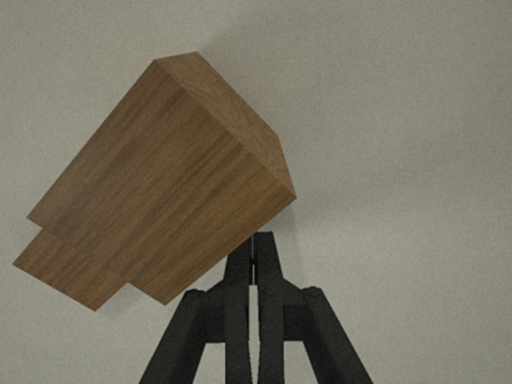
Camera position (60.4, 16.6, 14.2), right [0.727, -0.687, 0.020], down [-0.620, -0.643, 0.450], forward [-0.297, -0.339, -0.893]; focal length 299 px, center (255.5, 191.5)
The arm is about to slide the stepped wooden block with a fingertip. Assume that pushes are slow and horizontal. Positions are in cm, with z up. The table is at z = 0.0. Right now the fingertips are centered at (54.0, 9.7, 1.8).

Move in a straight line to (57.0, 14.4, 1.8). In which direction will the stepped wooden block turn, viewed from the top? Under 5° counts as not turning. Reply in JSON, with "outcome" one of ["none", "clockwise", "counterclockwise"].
{"outcome": "counterclockwise"}

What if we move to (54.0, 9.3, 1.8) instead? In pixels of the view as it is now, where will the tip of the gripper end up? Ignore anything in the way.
(259, 253)

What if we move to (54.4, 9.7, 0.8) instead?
(258, 230)

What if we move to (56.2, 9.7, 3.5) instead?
(289, 242)
